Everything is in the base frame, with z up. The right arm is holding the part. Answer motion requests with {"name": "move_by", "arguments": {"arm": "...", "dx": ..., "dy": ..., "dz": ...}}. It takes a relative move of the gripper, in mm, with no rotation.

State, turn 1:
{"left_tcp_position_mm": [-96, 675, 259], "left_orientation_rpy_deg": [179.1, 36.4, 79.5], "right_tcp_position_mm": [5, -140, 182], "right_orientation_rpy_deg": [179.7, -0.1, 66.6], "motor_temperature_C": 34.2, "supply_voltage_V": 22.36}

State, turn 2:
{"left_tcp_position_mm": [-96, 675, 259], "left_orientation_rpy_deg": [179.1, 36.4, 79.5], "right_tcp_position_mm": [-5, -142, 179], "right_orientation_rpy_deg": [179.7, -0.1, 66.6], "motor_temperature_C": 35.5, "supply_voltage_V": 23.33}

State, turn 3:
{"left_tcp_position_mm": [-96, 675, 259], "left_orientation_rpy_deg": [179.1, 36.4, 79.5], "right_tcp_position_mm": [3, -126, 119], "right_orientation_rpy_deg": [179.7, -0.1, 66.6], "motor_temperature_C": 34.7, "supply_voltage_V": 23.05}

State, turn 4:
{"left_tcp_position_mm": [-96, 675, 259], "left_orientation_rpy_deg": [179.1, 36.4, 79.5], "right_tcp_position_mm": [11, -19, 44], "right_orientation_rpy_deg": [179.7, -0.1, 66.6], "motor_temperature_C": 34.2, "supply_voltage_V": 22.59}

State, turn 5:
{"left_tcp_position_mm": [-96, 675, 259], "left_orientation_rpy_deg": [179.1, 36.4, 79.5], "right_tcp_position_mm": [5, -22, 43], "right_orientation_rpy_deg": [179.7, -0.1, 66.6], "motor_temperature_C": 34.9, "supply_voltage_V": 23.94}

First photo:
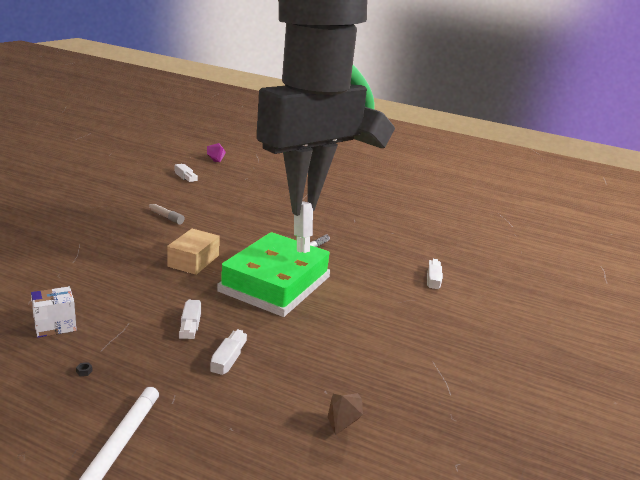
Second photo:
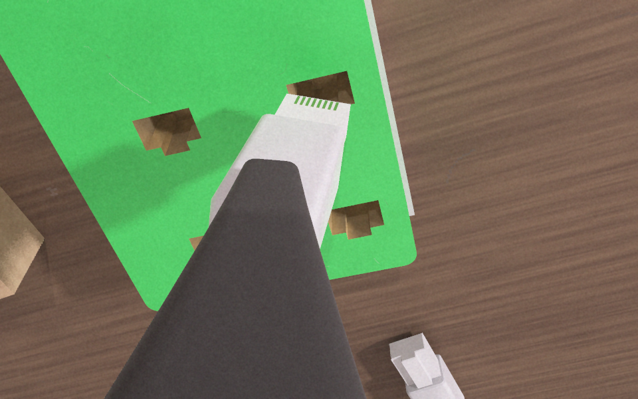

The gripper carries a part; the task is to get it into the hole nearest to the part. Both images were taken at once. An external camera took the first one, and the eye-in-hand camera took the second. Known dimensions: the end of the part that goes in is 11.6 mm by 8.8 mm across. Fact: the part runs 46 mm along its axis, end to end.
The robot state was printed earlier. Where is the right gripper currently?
[5, -22, 43]
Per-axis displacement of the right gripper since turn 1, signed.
[0, 118, -139]
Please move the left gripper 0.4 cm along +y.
{"name": "move_by", "arguments": {"arm": "left", "dx": 0, "dy": 4, "dz": 0}}
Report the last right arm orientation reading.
[179.7, -0.1, 66.6]
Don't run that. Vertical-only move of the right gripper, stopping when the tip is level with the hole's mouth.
{"name": "move_by", "arguments": {"arm": "right", "dx": 0, "dy": 0, "dz": -12}}
